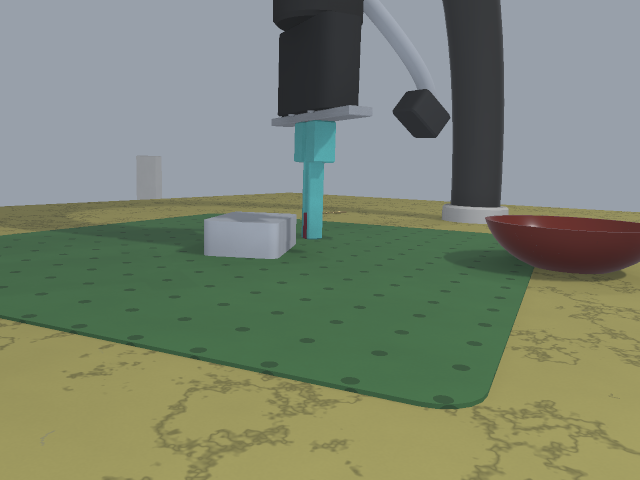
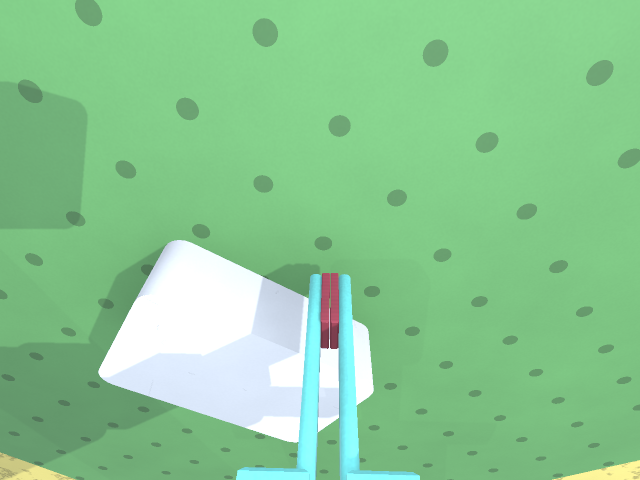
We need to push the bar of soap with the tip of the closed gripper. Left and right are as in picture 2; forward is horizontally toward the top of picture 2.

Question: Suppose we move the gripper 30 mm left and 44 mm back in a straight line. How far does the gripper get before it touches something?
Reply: About 12 mm
